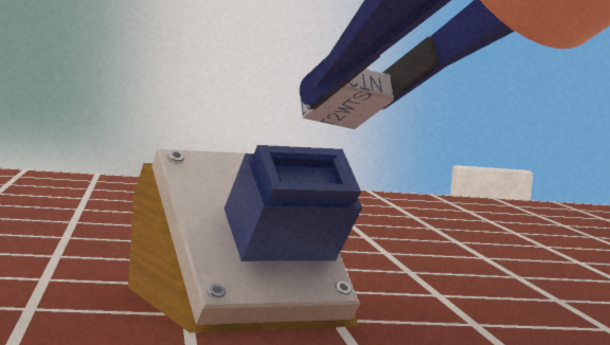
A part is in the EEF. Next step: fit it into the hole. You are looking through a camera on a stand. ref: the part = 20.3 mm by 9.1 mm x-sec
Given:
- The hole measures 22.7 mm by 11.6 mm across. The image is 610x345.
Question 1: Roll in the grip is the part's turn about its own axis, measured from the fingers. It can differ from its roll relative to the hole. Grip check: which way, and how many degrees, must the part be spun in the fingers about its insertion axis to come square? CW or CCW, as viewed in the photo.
CCW 9°
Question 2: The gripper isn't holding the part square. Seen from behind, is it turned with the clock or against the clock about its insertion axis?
It's turned with the clock.
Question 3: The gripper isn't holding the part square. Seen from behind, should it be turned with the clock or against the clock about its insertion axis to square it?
It should be turned against the clock.
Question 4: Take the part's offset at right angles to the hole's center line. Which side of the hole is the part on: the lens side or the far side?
the far side
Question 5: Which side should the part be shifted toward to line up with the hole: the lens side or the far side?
the lens side
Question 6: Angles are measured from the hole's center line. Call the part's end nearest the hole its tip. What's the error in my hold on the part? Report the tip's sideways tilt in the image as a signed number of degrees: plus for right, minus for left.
-19°
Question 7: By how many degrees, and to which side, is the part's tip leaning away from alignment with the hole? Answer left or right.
19 degrees, left
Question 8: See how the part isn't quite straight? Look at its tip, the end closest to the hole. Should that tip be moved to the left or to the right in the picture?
Right
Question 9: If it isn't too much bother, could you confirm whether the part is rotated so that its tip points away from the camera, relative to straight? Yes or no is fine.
Yes
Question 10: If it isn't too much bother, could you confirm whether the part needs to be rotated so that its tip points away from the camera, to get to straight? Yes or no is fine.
No
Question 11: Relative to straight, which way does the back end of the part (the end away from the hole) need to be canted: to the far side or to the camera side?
Far side
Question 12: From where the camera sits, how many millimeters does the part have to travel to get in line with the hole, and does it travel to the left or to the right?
2.4 mm, to the right
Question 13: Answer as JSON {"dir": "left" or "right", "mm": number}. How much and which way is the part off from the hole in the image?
{"dir": "left", "mm": 2.4}
